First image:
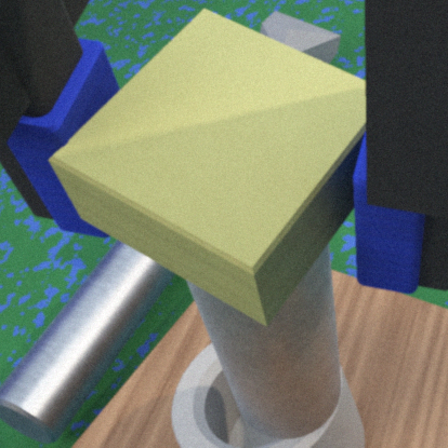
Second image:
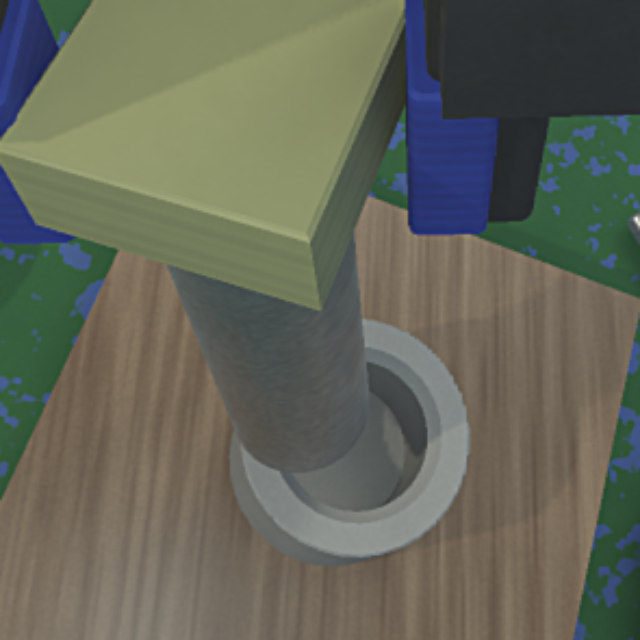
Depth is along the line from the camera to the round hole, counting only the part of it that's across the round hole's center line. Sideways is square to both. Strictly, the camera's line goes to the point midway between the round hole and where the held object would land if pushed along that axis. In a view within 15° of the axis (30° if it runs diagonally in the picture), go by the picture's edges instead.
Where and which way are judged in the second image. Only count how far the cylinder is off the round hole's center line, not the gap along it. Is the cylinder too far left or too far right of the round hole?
left
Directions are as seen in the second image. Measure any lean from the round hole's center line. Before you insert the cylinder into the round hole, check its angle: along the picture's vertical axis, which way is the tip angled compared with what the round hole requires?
Down
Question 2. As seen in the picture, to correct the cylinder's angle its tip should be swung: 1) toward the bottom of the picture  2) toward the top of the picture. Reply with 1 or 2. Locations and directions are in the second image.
2
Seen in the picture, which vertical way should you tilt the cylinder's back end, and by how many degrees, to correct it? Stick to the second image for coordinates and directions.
Down, 9°
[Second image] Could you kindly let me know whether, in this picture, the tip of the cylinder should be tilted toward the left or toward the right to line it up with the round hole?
The tip should be tilted toward the left.
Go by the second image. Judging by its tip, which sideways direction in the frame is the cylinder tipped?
Right
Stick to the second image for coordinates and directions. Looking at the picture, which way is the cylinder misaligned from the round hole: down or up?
Up
